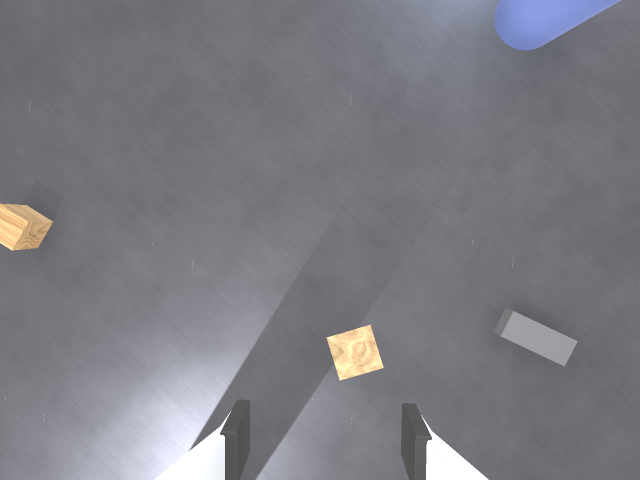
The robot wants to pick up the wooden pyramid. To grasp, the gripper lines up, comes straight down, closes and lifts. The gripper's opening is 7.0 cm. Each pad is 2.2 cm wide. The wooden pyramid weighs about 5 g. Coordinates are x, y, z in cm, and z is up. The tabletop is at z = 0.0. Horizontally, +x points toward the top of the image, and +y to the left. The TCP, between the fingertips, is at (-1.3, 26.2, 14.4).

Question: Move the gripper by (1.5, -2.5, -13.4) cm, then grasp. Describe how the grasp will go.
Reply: The fingers miss it, and close on air.

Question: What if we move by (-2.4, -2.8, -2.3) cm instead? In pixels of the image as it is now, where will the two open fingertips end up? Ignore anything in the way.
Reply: (312, 444) and (445, 448)

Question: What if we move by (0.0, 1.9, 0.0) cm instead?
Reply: (209, 425) and (359, 428)
